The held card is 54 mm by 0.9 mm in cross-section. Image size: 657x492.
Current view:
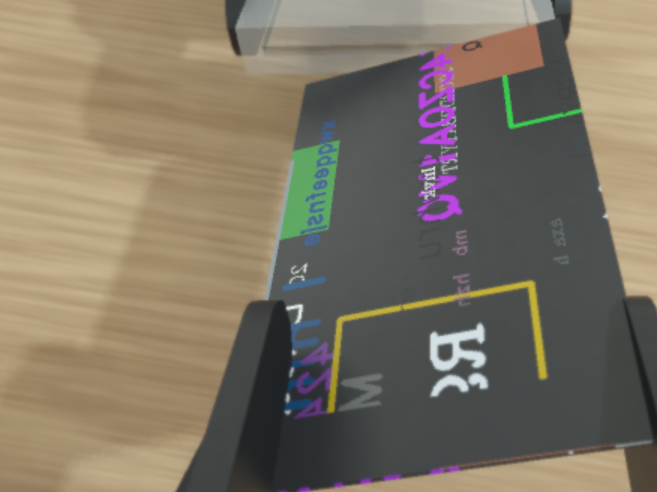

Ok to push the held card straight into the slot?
Not yet. Swing the held card's back end 3 degrees to the near side, pivoting on its tip. Twist it 16 degrees clockwise, as seen from its back end. Move the held card 7 mm left. Then slide it straight in.
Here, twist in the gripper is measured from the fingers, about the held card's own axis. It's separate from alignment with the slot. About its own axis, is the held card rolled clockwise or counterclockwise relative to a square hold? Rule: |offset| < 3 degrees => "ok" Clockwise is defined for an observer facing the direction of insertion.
Counterclockwise
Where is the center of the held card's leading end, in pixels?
(428, 53)
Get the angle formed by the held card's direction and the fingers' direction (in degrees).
3 degrees
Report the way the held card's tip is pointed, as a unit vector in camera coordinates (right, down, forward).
[-0.01, -0.72, 0.69]
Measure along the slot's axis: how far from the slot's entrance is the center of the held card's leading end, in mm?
2 mm
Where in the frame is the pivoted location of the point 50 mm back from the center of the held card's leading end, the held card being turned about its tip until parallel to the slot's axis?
(425, 230)
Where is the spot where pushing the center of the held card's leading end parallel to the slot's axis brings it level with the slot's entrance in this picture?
(428, 49)
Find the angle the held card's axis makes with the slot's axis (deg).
3 degrees
